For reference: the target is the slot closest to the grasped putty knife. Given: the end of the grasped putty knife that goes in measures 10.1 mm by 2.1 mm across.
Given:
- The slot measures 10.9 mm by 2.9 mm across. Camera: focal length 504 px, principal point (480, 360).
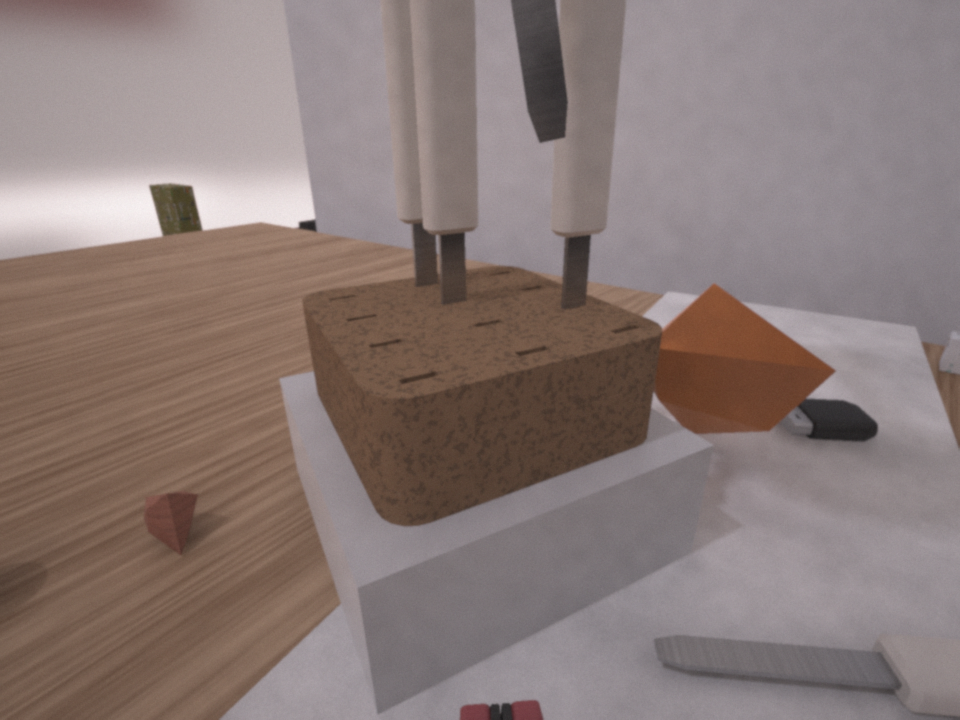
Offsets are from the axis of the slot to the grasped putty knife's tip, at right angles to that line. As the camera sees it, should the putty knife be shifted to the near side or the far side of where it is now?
the near side

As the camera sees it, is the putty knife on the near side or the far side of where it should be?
the far side

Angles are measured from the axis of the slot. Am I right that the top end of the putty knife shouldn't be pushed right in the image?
No

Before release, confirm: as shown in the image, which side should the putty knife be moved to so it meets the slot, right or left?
Left

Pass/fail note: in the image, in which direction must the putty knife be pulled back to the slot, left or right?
Left
